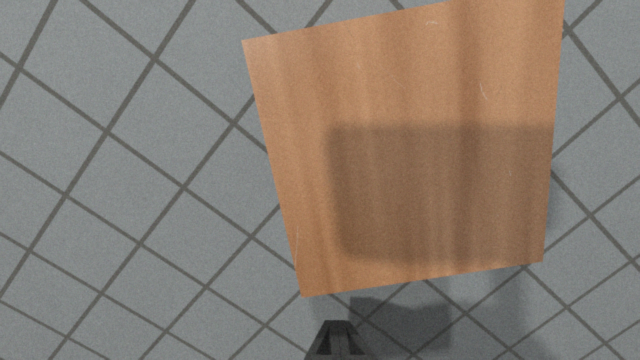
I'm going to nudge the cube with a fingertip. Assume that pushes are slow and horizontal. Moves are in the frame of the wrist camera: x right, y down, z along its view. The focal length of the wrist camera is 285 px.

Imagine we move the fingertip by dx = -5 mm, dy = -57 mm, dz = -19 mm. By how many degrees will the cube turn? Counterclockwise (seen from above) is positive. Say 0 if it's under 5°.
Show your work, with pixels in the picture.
The push goes from (336, 334) to (324, 194).
In the picture, it goes mostly up.
The center of mass is at (381, 140).
The push's line passes left of the center of mass.
Pushing up, left of the center of mass, turns it clockwise.
Answer: -17

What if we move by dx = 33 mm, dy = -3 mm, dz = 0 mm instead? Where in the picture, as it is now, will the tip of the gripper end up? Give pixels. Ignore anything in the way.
(419, 327)

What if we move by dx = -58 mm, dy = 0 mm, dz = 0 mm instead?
(190, 334)

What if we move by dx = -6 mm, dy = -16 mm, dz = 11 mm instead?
(321, 282)

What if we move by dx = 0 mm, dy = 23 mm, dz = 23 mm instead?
(333, 356)

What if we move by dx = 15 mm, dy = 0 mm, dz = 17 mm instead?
(366, 314)
